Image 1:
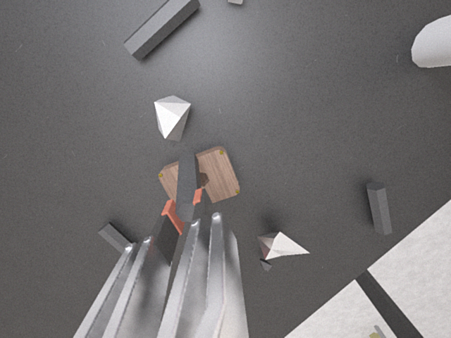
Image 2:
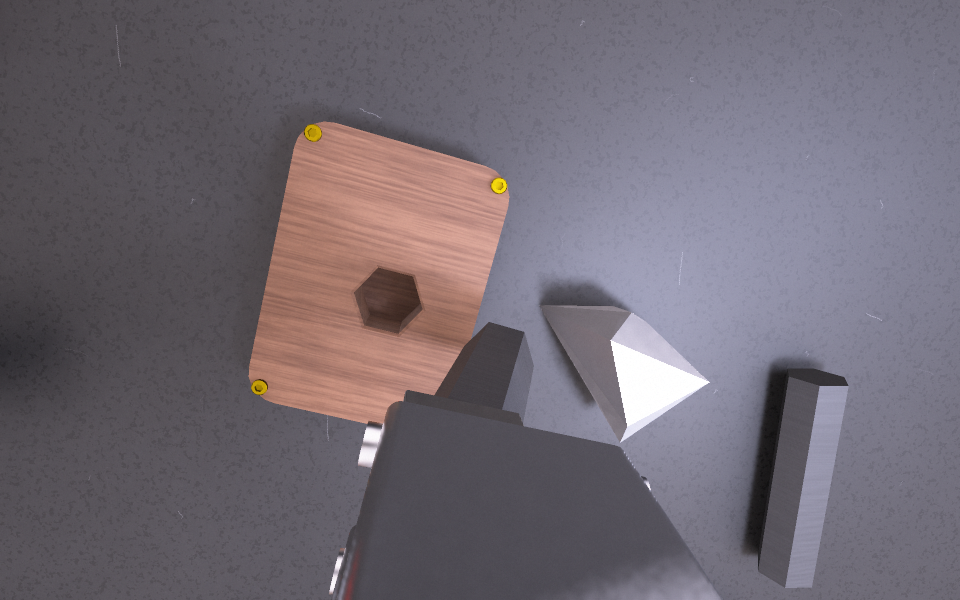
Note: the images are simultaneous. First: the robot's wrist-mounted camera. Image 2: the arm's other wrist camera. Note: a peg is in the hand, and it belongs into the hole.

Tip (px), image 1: (188, 159)
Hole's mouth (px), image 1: (200, 179)
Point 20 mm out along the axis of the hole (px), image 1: (199, 185)
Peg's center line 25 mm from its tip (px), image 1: (188, 169)
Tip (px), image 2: (498, 355)
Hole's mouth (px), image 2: (388, 301)
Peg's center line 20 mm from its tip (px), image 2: (490, 376)
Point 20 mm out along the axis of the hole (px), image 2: (383, 314)
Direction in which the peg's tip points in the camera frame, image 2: [0.16, -0.22, 0.96]
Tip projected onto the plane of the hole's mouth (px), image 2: (492, 337)
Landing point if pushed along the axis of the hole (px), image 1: (191, 153)
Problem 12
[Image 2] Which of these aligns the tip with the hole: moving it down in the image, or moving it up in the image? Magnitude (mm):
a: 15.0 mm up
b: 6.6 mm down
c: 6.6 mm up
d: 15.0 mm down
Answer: a
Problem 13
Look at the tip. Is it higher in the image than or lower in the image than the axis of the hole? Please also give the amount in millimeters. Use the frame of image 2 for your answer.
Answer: 15.0 mm lower
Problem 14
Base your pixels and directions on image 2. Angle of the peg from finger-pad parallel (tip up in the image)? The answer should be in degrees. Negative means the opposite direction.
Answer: +4.1
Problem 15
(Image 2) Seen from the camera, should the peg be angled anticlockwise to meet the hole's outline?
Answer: No
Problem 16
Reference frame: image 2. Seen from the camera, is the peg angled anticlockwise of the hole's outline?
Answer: Yes
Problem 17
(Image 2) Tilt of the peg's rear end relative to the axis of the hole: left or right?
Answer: Left
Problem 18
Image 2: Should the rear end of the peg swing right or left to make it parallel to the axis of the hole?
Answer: Right
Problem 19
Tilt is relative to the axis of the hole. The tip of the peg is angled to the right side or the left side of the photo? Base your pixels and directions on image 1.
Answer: It is angled to the left side.
